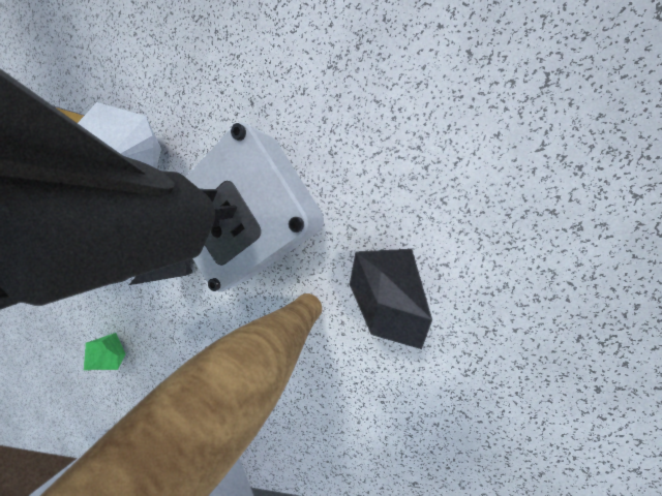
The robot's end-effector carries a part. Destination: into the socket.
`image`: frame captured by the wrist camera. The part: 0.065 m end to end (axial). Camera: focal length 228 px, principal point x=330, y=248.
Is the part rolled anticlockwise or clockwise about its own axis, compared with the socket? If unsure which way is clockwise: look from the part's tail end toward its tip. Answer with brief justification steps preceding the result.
Across its tip, its midline runs from x=214, y=225 to x=226, y=198
Matched to the socket, that would run from x=210, y=221 to x=230, y=202
So it's rolled about 20° anticlockwise
=> Anticlockwise
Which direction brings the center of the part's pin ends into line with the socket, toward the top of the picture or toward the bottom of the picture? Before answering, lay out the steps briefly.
Tip at x=220, y=212, socket at x=223, y=224
Gap along the axis ≈ 0.7 mm
Pushed straight in, it lands at x=221, y=212
Its miss has a component of 12.7 px toward the top of the picture
Scale that way ≈ 2.1 px/mm
Offset = 12.7 / 2.1 = 6.0 mm
=> Down
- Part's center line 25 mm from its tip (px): x=169, y=218
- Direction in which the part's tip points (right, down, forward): [0.32, -0.23, 0.92]
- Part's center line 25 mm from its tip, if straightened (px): x=170, y=213
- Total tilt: 4°
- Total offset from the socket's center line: 6.1 mm
